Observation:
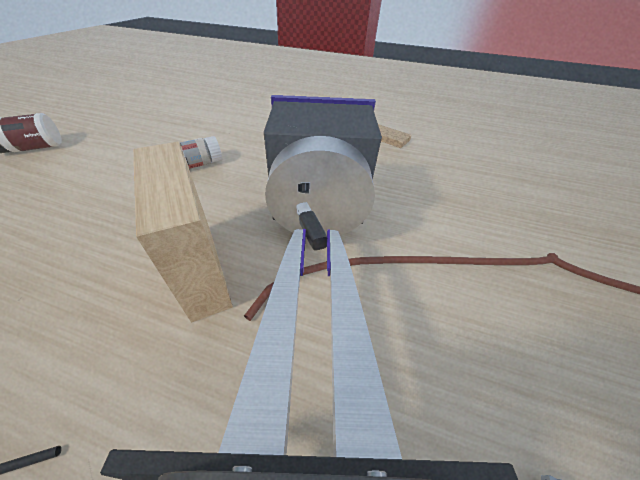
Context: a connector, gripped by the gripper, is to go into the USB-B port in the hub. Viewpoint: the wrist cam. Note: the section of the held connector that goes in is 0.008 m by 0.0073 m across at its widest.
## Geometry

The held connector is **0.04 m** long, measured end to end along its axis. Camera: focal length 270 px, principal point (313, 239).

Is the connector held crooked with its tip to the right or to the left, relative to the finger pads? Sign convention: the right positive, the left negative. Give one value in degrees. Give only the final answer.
-19
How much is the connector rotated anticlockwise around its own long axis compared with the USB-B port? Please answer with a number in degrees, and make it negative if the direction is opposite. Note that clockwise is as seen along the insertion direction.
1
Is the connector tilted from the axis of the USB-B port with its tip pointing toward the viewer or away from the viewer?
away
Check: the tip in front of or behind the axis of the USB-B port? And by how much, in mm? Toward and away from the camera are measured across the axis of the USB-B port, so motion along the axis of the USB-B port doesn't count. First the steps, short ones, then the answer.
Tip at (301, 207), USB-B port at (303, 188)
Gap along the axis ≈ 12.4 mm
Pushed straight in, it lands at (302, 196)
Its miss has a component of 8.6 px away from the viewer
Scale that way ≈ 1.14 px/mm
Offset = 8.6 / 1.14 = 7.5 mm
=> behind, 7.5 mm
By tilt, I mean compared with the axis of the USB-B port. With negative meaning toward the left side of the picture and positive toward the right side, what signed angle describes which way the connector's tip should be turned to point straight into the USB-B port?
+18°
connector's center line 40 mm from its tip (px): (320, 243)
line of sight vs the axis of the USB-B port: 36°
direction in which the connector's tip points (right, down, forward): [-0.30, -0.61, 0.73]
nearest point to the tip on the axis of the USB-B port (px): (302, 199)
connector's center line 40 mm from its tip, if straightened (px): (297, 251)
